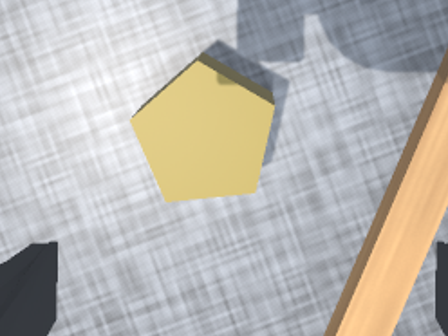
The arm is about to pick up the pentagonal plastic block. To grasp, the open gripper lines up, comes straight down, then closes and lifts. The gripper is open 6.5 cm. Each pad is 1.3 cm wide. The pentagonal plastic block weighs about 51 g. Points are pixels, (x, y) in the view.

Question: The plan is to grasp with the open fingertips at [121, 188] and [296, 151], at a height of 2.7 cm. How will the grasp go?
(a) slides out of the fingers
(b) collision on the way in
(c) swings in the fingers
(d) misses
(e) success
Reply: e
